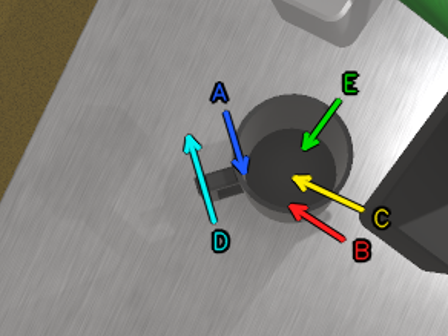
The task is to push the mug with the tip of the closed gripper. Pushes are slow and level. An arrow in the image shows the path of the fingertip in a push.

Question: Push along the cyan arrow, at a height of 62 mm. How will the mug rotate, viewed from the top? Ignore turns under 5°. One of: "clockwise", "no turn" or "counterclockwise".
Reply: clockwise
